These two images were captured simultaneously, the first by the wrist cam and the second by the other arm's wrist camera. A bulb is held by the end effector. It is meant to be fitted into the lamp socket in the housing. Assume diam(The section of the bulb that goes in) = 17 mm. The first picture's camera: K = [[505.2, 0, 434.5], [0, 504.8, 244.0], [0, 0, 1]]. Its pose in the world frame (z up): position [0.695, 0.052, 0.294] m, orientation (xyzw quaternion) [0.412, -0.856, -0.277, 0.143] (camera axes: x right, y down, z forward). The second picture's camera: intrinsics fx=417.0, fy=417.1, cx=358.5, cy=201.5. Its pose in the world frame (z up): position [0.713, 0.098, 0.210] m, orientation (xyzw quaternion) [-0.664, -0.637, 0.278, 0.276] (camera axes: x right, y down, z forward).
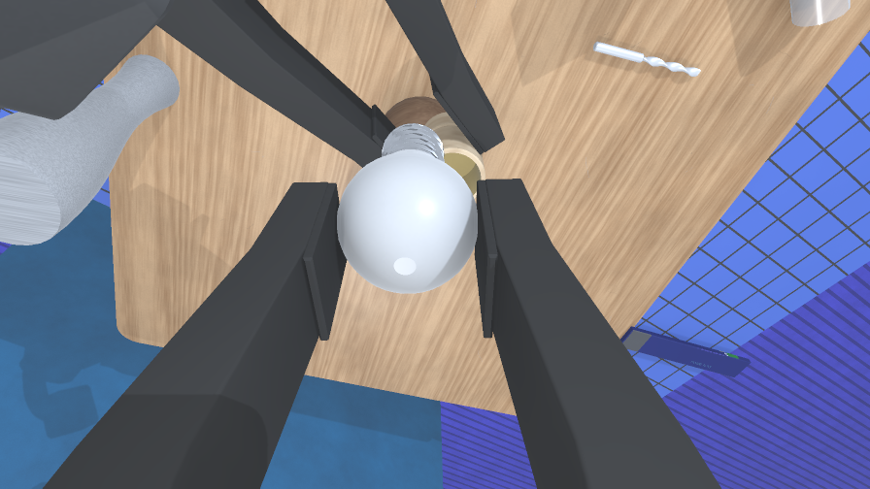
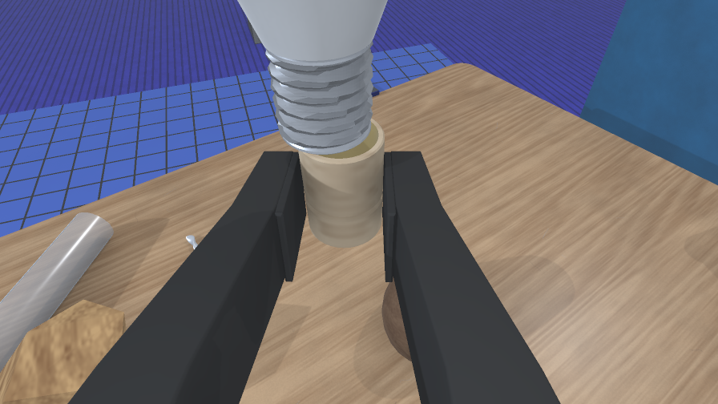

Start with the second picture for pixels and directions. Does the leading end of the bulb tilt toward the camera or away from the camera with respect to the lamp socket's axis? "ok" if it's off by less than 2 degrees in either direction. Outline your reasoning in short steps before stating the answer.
If it were straight, the bulb would be seen about 55° from end-on
It's seen about 55° from end-on
Its back end leans 55 - 55 = 0°
Answer: ok
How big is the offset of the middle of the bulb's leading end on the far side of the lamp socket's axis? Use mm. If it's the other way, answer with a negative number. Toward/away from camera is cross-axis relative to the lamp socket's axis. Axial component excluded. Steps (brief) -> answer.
The second picture: leading end at [325, 128], lamp socket at [340, 134]
The first picture: leading end at [413, 151], lamp socket at [452, 179]
Let g be the gap along the axis, d the offset away from the second picture's camera, and s the offset to the right in the second picture
s ≈ -3.0 mm
In the second picture it looks 1.3 mm out along the axis: 0.81 g + 0.58 d + 0.01 s = 1.3
In the first picture it looks -10.0 mm across the axis (right is positive): 0.6 d - 0.8 s = -10.0
Solving: g = 16.4 mm, d = -20.7 mm
Answer: -20.7
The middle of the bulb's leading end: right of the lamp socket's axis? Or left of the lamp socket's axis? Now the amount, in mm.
Left, 3.0 mm
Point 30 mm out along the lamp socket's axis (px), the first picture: [455, 232]
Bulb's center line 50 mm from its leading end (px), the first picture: [405, 263]
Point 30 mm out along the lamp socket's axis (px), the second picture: [333, 7]
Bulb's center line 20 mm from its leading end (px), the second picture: [316, 14]
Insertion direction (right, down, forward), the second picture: [0.01, 0.71, 0.71]
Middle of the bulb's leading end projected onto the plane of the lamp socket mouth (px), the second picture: [331, 194]
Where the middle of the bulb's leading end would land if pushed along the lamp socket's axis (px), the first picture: [415, 127]
